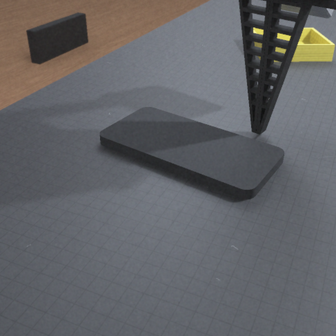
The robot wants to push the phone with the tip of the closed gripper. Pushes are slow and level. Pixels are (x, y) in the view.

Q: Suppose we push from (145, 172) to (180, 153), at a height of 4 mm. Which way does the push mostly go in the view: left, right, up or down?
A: right

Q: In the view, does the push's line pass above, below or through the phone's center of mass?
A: Through it

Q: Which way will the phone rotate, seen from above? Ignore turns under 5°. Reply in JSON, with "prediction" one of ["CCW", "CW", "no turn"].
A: {"prediction": "no turn"}
